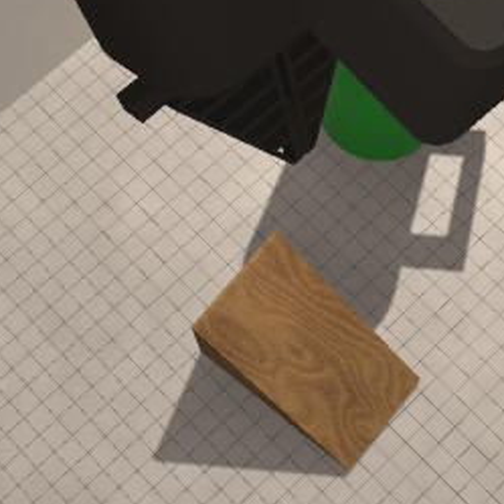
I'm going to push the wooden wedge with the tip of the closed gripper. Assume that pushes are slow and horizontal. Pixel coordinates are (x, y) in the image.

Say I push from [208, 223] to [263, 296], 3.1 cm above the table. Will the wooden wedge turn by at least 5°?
No.

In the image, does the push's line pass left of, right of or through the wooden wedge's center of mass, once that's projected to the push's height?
Through it

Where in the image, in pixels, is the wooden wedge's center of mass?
[289, 340]

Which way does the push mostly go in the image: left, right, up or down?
down
